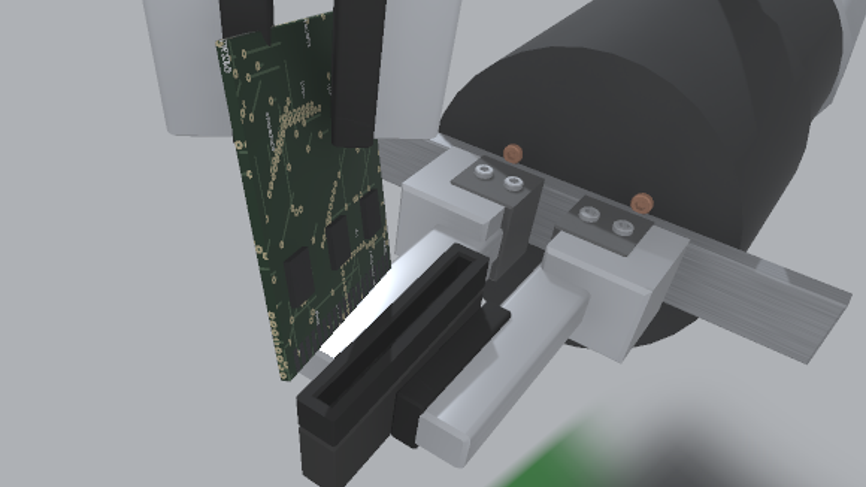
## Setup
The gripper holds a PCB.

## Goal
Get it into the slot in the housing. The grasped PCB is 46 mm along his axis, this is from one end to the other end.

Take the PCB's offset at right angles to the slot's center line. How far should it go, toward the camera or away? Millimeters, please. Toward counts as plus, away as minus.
-5 mm
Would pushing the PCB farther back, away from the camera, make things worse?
No
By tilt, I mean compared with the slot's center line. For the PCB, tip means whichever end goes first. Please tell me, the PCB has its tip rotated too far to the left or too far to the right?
Too far to the right.
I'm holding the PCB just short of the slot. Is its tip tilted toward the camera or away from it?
Toward the camera.
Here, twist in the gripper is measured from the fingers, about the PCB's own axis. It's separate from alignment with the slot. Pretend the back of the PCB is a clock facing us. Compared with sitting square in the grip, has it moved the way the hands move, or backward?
It has moved the way the hands move, 26°.
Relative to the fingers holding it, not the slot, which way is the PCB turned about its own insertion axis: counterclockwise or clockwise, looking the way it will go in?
Clockwise
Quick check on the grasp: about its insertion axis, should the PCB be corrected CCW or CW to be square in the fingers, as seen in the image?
CCW
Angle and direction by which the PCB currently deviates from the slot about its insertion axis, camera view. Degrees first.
16° counterclockwise
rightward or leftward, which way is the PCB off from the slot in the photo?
leftward
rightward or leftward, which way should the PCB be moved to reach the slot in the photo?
rightward
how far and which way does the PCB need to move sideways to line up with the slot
10 mm right
